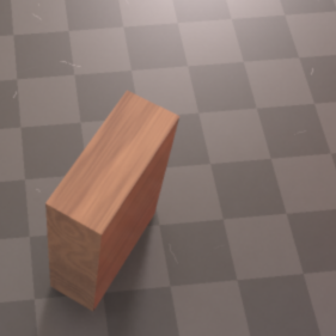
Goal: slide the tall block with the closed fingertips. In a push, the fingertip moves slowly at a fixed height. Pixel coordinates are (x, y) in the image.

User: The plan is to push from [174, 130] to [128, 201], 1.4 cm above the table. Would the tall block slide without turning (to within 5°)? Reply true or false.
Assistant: true

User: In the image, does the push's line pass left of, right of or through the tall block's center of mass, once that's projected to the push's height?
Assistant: Through it
